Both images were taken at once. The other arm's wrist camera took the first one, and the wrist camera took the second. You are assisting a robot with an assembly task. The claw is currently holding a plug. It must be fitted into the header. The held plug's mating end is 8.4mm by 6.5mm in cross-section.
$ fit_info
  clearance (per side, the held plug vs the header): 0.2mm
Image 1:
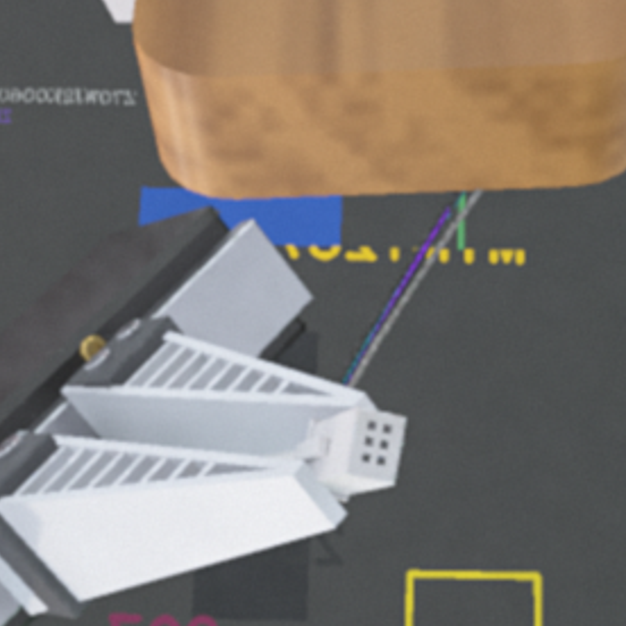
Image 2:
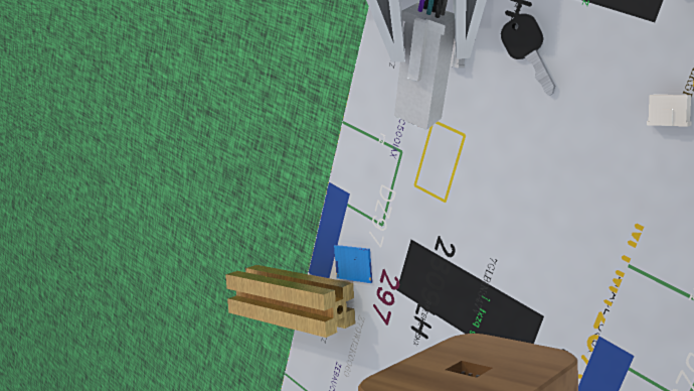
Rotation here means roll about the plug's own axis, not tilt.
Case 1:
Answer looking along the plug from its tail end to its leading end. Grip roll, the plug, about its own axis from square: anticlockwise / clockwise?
Clockwise
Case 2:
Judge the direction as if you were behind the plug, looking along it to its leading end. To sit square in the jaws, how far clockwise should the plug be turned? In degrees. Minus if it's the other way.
-32
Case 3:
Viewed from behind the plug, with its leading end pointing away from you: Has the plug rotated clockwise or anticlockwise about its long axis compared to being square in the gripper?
Clockwise
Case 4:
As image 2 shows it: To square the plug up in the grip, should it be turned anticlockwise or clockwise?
Anticlockwise
